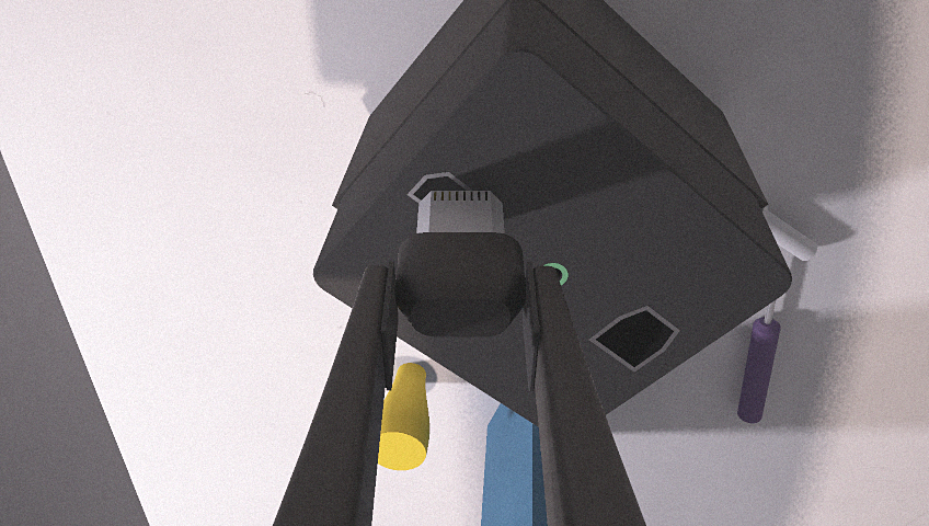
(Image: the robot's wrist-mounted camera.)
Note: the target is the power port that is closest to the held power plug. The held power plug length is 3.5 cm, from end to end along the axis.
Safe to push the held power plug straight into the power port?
No. Swing the held power plug's tail end 5° left and 3° closer to the camera, pivoting on its leading end. Twist it 39° clockwise, as seen from its tail end. Shift the held power plug 0.5 mm left and 0.8 mm farther from the camera. Then guide it straight in.

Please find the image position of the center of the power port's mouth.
(458, 205)

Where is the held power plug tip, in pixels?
(460, 205)

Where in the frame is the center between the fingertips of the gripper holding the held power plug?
(460, 291)

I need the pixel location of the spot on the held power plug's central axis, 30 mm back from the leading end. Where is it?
(460, 298)

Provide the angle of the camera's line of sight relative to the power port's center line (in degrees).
32°

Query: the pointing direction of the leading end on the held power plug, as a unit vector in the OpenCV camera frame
[0.00, -0.64, 0.77]

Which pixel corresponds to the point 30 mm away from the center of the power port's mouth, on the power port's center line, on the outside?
(445, 290)

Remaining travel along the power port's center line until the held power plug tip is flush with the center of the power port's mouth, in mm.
1.1 mm

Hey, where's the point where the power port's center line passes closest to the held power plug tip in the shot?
(457, 208)

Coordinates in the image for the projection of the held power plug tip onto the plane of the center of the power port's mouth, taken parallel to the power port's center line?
(461, 203)
